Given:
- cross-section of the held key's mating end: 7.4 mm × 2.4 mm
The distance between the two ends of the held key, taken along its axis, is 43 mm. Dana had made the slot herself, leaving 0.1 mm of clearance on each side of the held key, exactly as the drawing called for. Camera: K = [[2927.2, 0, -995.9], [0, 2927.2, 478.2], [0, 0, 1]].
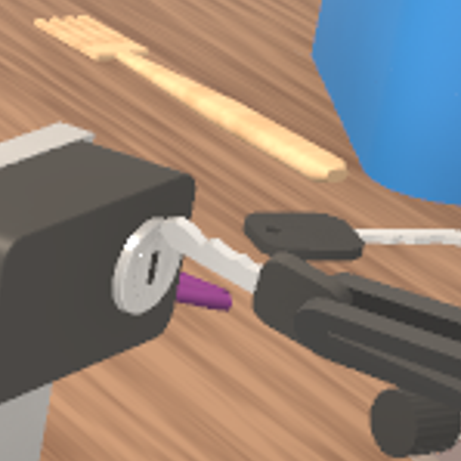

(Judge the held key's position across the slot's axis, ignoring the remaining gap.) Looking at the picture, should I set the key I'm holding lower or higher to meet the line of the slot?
lower
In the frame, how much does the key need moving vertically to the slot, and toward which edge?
9.4 mm, toward the bottom edge
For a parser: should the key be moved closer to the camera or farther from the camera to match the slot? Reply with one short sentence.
It should be moved farther from the camera.
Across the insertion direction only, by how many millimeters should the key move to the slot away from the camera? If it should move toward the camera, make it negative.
+3.6 mm
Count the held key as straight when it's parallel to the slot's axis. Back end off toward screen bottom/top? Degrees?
Toward screen bottom, 10.5°
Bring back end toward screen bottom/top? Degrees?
Toward screen top, 10.5°
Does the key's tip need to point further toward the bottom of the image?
Yes
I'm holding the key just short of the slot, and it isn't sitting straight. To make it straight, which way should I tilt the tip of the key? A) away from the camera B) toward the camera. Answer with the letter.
A
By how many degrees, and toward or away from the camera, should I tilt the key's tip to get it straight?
10.0 degrees, away from the camera.
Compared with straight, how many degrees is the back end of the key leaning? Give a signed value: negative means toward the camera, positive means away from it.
+10.0°
